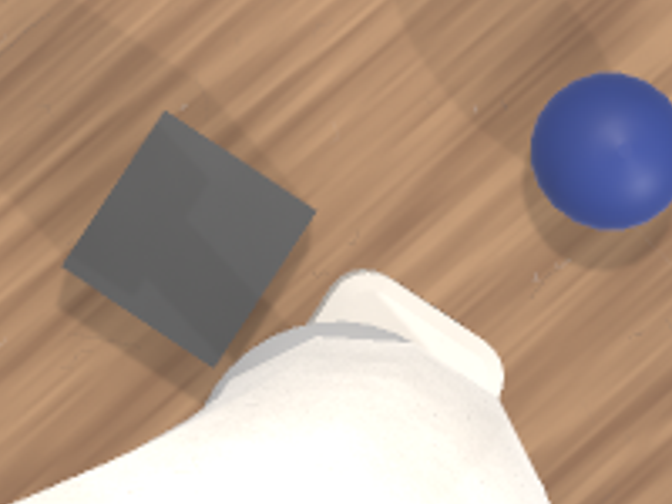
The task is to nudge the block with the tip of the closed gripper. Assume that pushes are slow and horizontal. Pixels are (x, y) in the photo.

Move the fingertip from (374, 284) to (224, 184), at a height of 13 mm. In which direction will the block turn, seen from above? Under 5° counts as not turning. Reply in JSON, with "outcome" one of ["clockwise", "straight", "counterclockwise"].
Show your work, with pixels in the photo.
In the photo, it goes mostly left.
The center of mass is at (190, 236).
The push's line passes above the center of mass.
Pushing left, above the center of mass, turns it counterclockwise.
Answer: {"outcome": "counterclockwise"}
